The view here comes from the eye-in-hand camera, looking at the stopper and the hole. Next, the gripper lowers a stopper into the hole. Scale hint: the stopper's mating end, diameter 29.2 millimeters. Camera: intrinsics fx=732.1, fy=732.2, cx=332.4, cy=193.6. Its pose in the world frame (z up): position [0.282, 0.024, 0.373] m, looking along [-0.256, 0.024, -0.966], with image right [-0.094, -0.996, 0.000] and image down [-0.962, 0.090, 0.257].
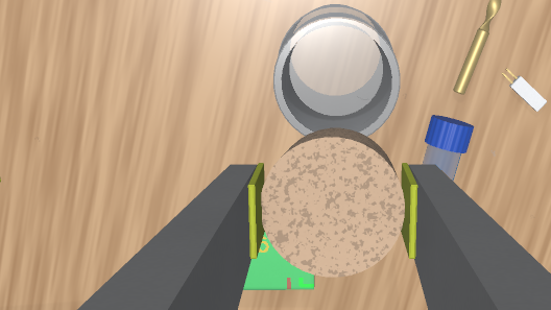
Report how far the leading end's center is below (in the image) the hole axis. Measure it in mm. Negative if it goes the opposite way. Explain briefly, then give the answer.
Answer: Leading end at [338, 172], hole at [336, 82]
Gap along the axis ≈ 11.2 mm
Pushed straight in, it lands at [338, 163]
Its miss has a component of 80.9 px toward the bottom of the picture
Scale that way ≈ 3.62 px/mm
Offset = 80.9 / 3.62 = 22.3 mm
So: 22.3
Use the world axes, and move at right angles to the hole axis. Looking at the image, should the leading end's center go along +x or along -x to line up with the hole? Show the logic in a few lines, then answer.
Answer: Move right ≈ -0.5 mm, along [-0.09, -1.00, 0.00]
Move toward the bottom of the picture ≈ -22.3 mm, along [-1.00, 0.09, 0.00]
x: -0.5 × -0.09 + -22.3 × -1.0 = 22.3 mm
So: +x
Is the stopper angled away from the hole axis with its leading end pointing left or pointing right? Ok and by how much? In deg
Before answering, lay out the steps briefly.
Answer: Leading end at [338, 172]
30 mm back along its center line: [333, 200]
If it were straight, that would be at [339, 203]
The difference has a component of 6.2 px left
At about 4.48 px/mm, that's 6.2 / 4.48 = 1.4 mm
Its tail end leans asin(1.4 / 30) = 3° that way, so its leading end points right
So: Right, 3 degrees
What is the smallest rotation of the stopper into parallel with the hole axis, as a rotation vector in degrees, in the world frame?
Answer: [3, -1, 0]
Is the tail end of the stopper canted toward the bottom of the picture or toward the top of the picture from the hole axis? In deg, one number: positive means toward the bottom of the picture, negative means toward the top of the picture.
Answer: -1
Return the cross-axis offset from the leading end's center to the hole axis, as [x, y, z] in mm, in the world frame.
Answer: [22.3, -1.6, 0.0]
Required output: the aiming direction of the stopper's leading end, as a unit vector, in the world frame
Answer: [-0.03, -0.04, -1.00]
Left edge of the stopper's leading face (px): [294, 172]
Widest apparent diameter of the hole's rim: 111 px
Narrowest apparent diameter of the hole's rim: 110 px
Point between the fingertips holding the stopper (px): [332, 196]
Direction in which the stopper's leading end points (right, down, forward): [0.05, -0.24, 0.97]
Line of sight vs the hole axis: 6 degrees
